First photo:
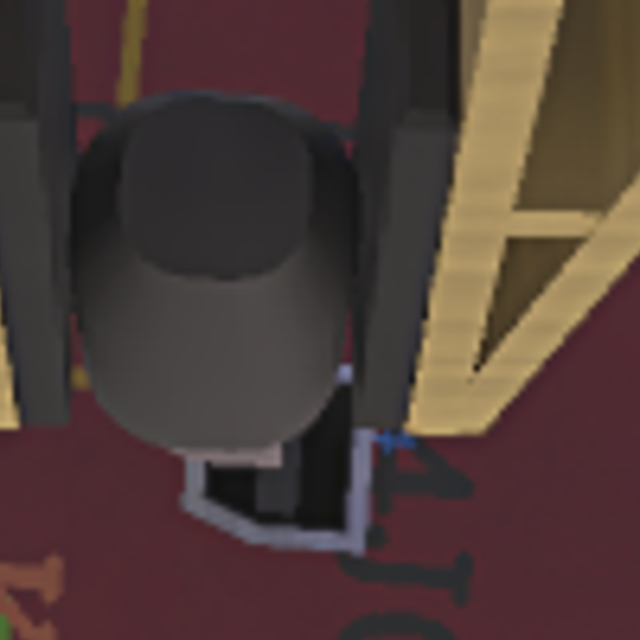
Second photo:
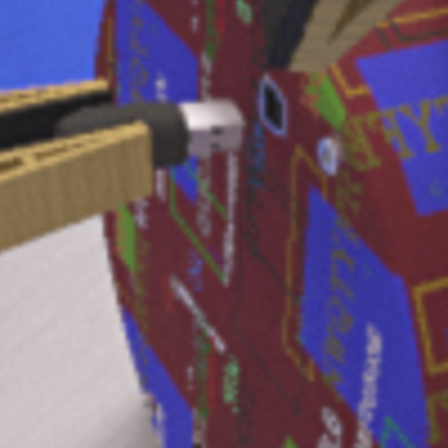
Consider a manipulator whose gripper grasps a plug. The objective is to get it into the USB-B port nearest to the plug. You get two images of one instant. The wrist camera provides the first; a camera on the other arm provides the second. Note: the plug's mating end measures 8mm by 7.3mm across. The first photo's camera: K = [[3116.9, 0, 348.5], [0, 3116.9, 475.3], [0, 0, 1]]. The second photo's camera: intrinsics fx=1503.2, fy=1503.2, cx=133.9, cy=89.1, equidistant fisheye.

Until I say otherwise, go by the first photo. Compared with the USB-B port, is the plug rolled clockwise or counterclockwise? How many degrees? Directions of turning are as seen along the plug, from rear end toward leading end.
Counterclockwise, 0.7°

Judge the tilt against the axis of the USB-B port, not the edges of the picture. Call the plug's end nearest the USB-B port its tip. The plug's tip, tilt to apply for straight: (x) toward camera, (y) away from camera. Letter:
x

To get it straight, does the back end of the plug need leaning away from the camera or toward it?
Away from the camera

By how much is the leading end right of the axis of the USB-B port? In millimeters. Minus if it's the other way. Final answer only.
-3.6

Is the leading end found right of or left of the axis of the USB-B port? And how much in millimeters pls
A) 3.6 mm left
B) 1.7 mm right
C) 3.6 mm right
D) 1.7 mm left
A

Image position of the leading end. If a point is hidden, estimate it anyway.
(213, 385)

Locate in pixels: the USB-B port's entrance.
(279, 451)

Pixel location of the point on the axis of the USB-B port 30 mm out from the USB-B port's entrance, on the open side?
(295, 242)

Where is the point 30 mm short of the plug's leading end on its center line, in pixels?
(215, 225)

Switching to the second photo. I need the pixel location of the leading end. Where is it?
(234, 126)

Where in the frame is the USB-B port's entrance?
(273, 108)

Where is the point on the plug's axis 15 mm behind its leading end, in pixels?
(162, 134)

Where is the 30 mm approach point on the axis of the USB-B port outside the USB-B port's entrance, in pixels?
(130, 139)

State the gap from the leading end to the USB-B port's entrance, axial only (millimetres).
10.1 mm

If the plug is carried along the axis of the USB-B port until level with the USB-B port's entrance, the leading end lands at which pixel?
(282, 116)

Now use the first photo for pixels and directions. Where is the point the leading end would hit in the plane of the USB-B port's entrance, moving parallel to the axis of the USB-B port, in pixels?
(212, 447)
